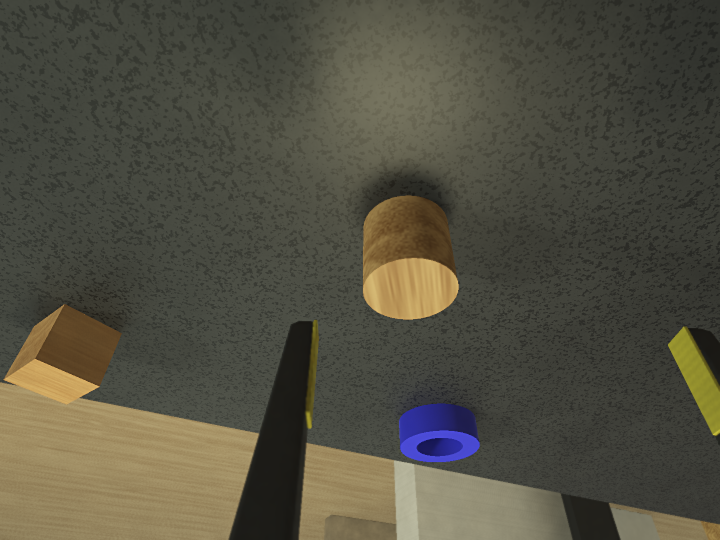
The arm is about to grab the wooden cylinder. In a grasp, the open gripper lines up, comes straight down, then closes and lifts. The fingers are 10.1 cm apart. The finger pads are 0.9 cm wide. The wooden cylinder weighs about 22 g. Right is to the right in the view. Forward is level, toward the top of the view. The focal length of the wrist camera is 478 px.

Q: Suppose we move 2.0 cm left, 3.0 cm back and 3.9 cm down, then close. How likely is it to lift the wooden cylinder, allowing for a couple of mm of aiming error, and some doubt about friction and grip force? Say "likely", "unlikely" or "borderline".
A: borderline
